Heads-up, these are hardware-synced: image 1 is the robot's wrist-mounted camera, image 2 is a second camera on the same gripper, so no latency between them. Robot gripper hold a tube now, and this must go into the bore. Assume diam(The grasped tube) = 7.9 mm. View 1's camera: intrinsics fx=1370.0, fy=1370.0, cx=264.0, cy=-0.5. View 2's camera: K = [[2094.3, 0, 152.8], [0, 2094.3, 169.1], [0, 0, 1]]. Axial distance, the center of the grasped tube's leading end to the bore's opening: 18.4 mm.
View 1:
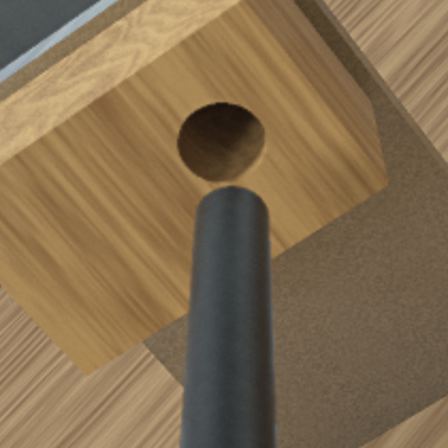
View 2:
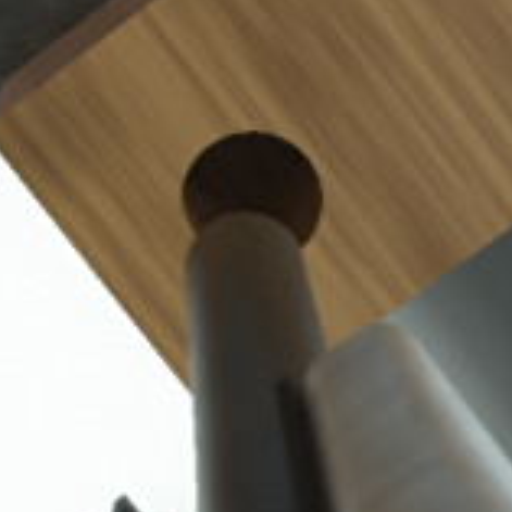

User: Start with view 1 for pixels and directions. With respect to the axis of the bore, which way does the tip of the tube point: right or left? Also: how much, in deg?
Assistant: 0 deg
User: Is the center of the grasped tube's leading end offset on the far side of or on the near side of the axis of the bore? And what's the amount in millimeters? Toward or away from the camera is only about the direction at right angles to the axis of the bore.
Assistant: 0.5 mm to the near side
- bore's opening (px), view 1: (222,143)
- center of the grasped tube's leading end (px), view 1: (232,219)
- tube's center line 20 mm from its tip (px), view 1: (230,330)
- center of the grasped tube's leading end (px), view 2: (244,270)
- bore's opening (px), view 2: (251,200)
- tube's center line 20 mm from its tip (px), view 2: (258,360)
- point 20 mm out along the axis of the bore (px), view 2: (263,269)
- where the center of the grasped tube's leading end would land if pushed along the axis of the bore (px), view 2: (235,207)
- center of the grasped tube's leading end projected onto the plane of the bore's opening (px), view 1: (232,139)
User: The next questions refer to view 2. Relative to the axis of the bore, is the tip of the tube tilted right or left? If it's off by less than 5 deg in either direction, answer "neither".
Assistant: neither
